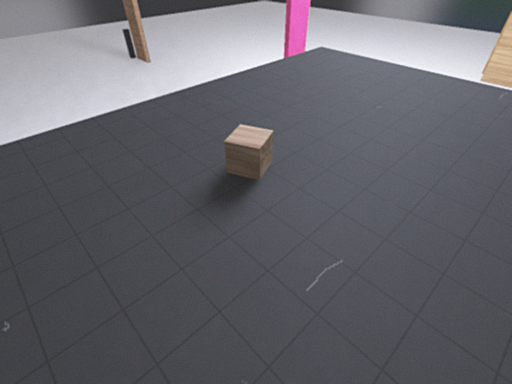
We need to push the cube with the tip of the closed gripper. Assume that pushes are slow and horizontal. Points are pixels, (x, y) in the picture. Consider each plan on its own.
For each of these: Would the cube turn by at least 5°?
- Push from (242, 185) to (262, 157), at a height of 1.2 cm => Yes
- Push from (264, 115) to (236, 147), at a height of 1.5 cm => Yes
